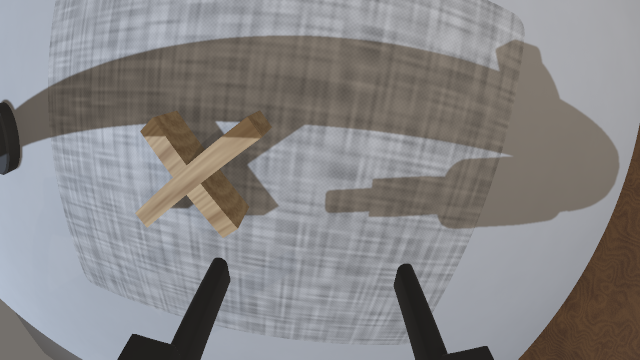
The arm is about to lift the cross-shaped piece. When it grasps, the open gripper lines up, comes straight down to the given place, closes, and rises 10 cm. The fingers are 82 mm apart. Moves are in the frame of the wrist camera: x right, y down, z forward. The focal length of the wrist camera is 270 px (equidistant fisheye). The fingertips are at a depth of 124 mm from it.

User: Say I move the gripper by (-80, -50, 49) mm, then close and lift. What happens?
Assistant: It's held firmly, and lifts cleanly.

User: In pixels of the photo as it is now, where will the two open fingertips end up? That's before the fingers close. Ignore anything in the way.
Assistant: (151, 173) and (254, 176)
